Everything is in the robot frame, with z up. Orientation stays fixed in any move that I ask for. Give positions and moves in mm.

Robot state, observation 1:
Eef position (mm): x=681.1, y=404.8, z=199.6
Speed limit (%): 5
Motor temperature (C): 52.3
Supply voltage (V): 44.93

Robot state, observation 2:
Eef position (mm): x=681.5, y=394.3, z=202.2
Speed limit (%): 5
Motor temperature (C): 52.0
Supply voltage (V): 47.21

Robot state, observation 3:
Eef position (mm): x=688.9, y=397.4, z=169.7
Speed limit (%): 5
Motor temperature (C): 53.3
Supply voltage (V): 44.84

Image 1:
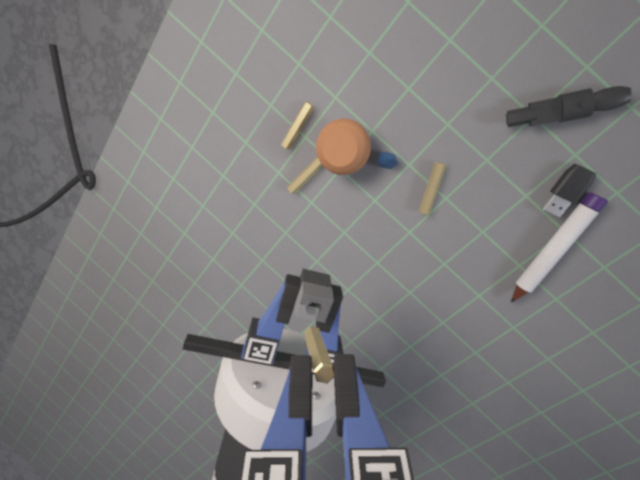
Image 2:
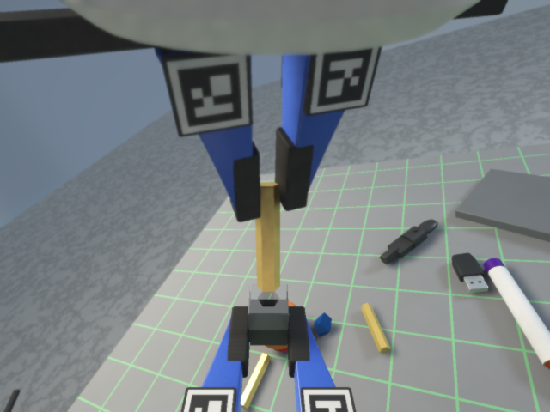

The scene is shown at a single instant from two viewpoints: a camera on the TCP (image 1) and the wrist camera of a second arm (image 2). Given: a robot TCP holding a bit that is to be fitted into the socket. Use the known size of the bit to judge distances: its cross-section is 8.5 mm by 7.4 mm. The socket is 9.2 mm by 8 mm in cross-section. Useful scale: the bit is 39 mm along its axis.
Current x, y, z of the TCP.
x=688.9, y=397.4, z=169.7
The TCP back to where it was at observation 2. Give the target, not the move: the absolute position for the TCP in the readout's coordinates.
x=681.5, y=394.3, z=202.2
